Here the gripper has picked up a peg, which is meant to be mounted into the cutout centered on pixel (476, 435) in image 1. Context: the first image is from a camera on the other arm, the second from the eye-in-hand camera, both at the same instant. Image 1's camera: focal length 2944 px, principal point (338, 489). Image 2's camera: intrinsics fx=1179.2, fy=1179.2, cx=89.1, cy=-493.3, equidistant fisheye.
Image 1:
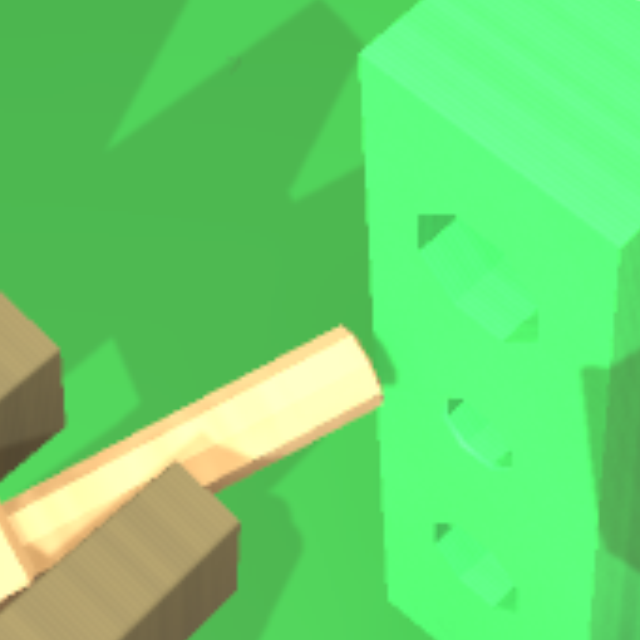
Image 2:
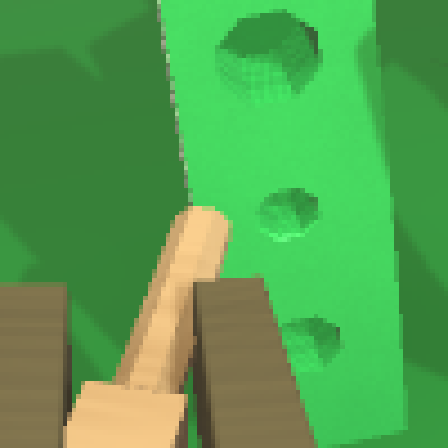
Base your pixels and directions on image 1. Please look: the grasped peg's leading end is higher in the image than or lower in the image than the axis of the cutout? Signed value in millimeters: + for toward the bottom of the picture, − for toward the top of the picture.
-11.6
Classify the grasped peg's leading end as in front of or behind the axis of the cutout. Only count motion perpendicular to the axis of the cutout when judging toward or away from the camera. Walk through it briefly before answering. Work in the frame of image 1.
Image 1: tip at (364, 363), cutout at (476, 435)
Image 2: tip at (203, 226), cutout at (288, 214)
Let g be the gap along the axis, d the offset away from image 1's camera, and s the offset downward in image 1
s ≈ -11.6 mm
In image 1 it looks 3.0 mm out along the axis: 0.93 g + 0.37 d + 0.01 s = 3.0
In image 2 it looks -11.2 mm across the axis (right is positive): -0.51 d + 0.86 s = -11.2
Solving: g = 2.4 mm, d = 2.4 mm
Answer: Behind
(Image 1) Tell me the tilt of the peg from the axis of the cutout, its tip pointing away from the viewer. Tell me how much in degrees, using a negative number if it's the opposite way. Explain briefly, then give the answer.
If it were straight, the peg would be seen about 69° from end-on
It's seen about 81° from end-on
Its rear end leans 81 - 69 = 12° away from the viewer, so its tip points toward the viewer
Answer: -12
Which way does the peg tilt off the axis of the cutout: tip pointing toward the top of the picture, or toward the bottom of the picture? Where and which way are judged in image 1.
Down
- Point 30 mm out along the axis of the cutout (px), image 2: (329, 345)
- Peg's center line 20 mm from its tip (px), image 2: (170, 325)
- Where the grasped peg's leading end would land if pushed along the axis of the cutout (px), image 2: (201, 216)
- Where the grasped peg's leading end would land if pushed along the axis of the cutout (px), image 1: (382, 347)
